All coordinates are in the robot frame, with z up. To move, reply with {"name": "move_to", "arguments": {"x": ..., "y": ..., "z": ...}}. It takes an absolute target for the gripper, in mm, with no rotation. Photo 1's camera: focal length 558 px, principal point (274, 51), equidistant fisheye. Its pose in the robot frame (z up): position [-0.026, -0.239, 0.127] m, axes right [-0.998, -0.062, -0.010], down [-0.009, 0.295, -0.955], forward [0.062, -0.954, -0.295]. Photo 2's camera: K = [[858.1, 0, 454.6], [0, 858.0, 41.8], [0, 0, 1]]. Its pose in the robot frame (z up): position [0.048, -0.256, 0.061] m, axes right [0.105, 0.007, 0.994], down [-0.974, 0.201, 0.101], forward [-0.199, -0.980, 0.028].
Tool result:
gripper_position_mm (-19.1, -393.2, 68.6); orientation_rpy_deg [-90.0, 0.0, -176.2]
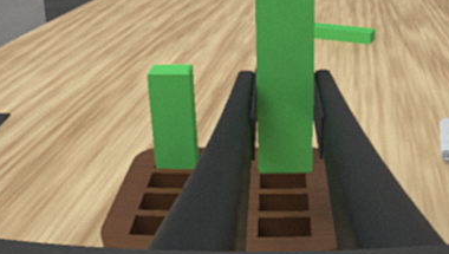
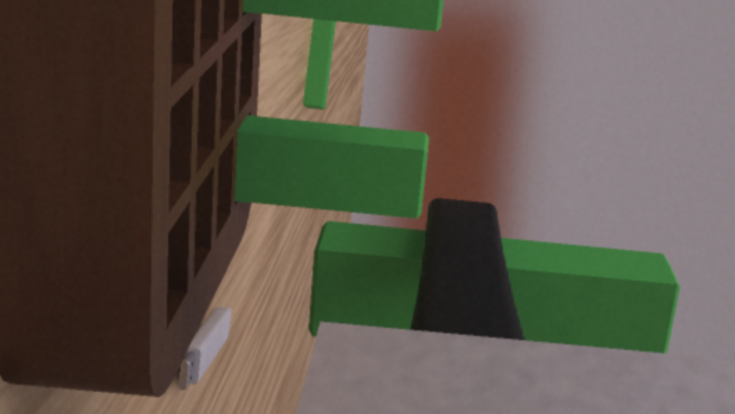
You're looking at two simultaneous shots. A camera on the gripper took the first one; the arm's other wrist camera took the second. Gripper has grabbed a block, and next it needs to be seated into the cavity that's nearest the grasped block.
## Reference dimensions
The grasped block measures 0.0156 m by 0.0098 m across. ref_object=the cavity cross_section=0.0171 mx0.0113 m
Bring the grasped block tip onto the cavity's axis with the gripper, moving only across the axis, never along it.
{"name": "move_to", "arguments": {"x": -18.9, "y": -393.0, "z": 68.6}}
